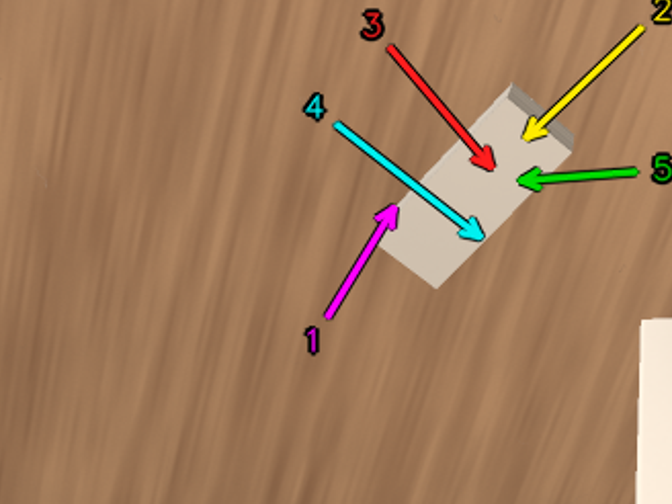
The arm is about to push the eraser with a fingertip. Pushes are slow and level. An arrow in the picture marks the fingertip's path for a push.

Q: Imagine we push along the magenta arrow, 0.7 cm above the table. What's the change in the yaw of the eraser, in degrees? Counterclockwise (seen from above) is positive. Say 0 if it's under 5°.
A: -23

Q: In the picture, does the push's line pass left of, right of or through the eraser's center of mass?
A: Left of it

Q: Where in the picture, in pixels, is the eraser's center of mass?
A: [474, 187]
